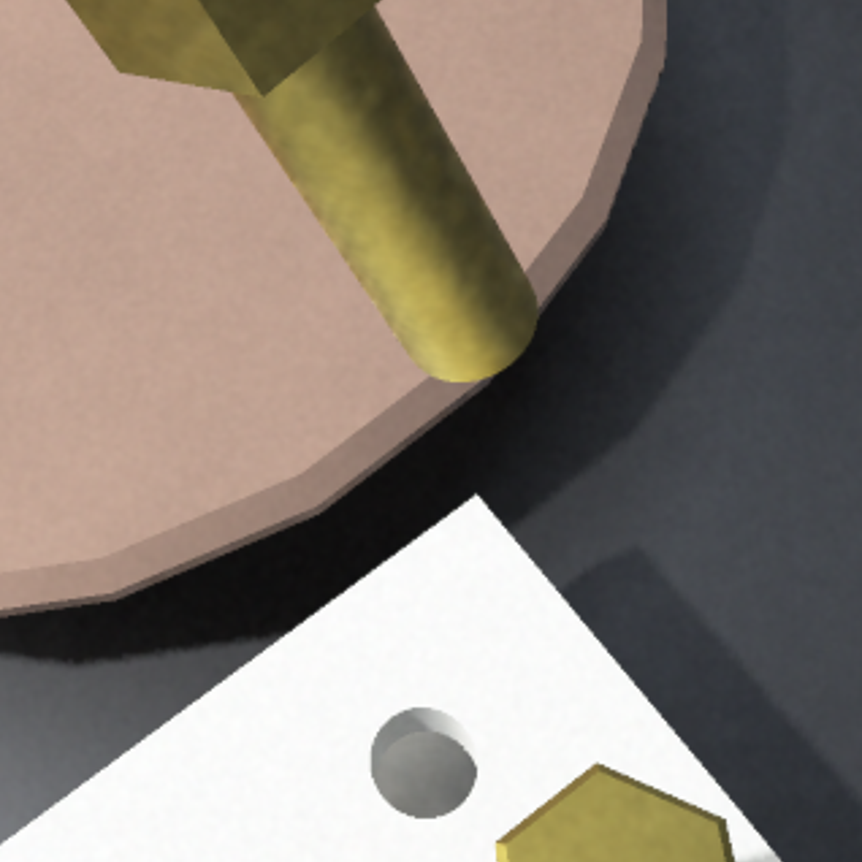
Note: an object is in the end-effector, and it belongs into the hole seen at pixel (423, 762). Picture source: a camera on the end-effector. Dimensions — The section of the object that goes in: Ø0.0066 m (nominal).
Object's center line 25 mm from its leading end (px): (277, 7)
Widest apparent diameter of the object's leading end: 110 px
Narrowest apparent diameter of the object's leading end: 94 px
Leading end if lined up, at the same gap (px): (362, 458)
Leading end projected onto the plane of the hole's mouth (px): (501, 659)

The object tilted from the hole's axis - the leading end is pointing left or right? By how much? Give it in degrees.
Right, 15°

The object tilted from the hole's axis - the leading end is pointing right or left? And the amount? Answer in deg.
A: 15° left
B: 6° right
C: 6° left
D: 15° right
D

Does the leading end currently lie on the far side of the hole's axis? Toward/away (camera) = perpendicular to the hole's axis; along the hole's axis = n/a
Yes

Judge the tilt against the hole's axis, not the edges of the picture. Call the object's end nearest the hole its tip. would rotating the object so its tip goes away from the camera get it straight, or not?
yes

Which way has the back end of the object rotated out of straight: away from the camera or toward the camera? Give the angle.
Away from the camera, 5°
